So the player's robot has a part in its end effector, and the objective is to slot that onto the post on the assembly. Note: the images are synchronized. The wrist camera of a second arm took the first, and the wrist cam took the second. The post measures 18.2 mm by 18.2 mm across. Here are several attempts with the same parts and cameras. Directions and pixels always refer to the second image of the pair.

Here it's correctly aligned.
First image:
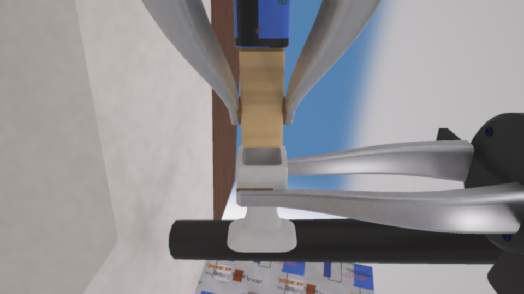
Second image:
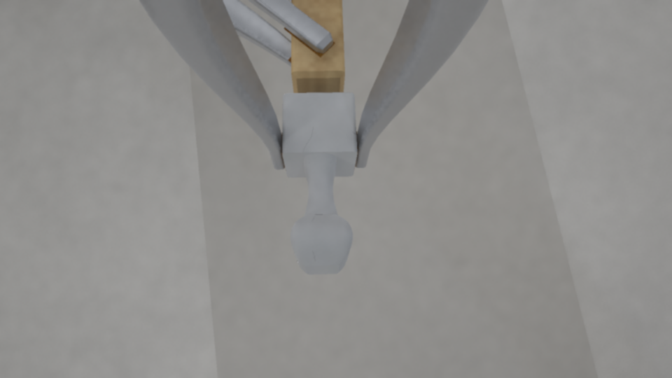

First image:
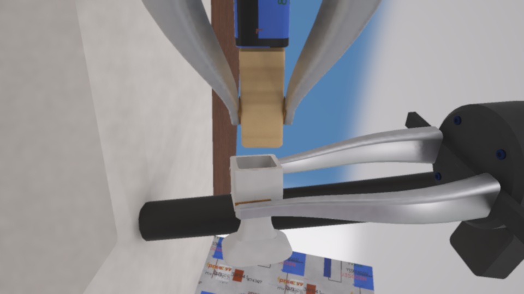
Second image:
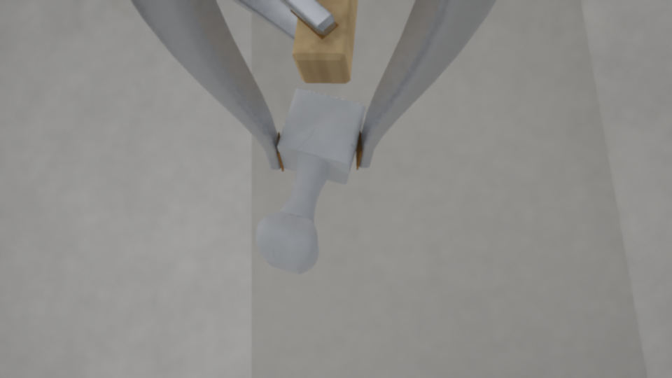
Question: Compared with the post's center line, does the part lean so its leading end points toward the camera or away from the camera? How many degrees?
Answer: toward, 1.8°
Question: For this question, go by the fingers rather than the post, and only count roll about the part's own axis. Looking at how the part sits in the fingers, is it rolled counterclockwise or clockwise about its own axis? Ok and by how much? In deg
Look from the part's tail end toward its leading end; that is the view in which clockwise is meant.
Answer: counterclockwise, 0.3°
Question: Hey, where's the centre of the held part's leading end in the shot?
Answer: (330, 111)
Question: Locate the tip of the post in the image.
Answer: (321, 72)
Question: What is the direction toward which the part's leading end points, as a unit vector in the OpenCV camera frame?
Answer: [0.26, -0.93, 0.26]

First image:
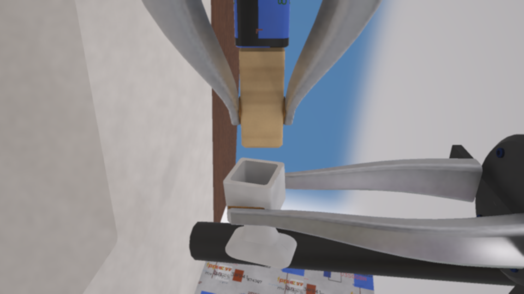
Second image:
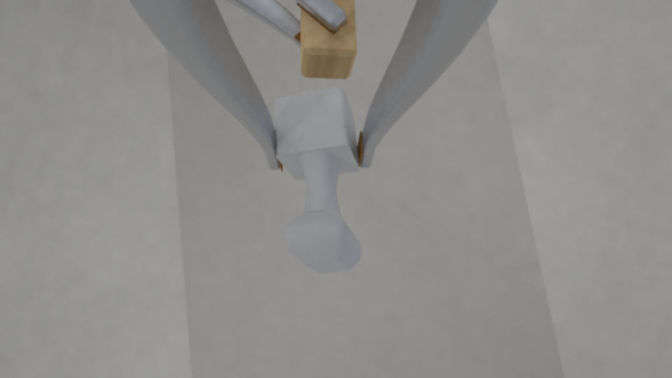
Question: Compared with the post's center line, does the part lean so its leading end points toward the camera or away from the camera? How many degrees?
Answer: away, 3.3°
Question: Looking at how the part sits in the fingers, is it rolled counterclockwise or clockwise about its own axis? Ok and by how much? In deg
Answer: counterclockwise, 13.4°
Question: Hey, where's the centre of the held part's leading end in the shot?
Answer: (316, 109)
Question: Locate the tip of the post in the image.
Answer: (328, 67)
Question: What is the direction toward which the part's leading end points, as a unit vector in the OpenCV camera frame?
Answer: [-0.08, -0.94, 0.34]

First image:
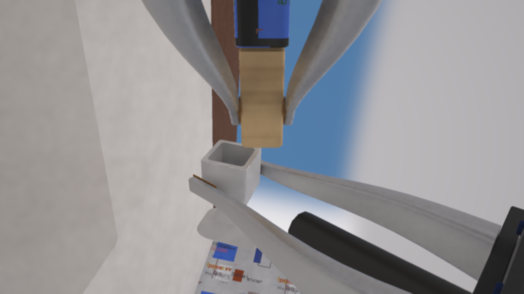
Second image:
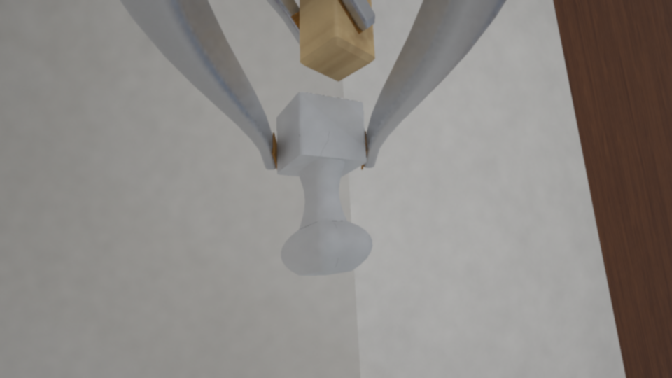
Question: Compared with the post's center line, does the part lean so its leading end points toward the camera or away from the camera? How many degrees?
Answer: toward, 3.9°
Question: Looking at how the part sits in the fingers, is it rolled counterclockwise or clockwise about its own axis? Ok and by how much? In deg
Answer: clockwise, 24.1°
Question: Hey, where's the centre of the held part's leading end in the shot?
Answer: (318, 110)
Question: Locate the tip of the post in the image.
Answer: (337, 64)
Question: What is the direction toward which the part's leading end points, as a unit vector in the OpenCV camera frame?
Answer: [-0.04, -0.97, 0.24]

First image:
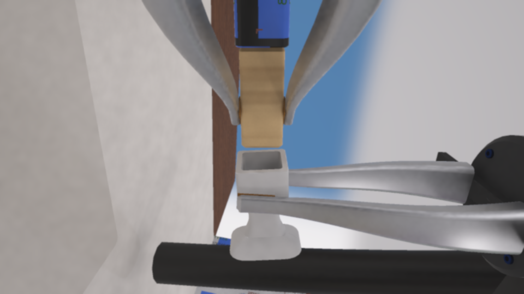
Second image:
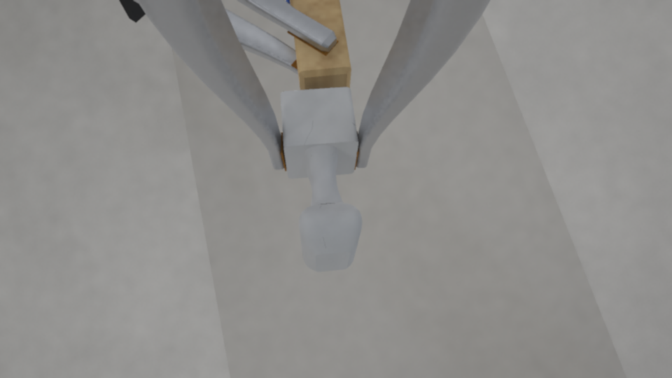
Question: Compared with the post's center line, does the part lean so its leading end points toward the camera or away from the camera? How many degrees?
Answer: away, 2.4°
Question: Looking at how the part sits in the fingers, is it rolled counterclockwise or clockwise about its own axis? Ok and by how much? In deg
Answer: clockwise, 0.6°
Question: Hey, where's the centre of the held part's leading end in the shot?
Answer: (315, 108)
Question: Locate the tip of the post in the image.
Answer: (325, 88)
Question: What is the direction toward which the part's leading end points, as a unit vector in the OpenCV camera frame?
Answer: [-0.11, -0.91, 0.40]

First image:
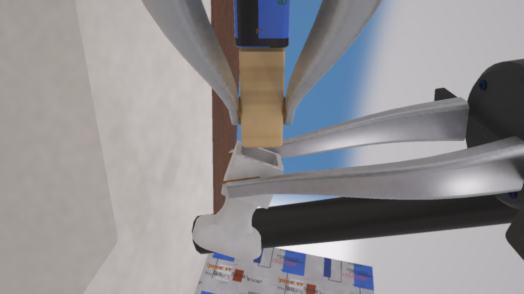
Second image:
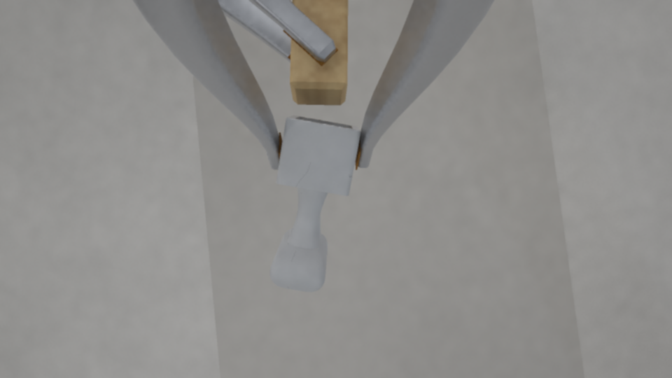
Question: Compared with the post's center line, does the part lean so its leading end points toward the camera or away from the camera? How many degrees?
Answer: toward, 20.4°
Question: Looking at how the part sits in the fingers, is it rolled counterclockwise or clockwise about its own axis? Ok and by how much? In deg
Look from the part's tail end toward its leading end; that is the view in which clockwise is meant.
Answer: counterclockwise, 2.5°
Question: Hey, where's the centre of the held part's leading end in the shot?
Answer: (324, 122)
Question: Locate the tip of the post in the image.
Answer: (318, 97)
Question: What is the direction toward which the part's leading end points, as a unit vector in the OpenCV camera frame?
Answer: [0.17, -0.97, -0.19]
